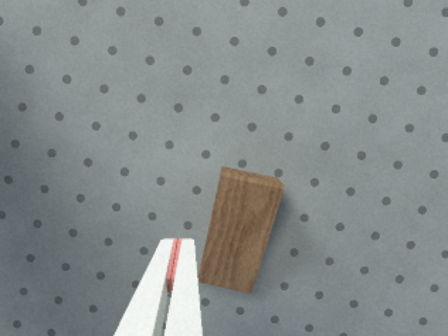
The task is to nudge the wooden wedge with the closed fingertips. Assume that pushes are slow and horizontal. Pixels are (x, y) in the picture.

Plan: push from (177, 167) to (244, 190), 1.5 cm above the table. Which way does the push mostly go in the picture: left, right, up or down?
right

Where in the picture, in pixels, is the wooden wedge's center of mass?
(240, 218)

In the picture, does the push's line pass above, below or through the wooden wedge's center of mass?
Above it

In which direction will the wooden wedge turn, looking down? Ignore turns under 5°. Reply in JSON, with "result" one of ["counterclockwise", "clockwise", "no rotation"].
{"result": "clockwise"}
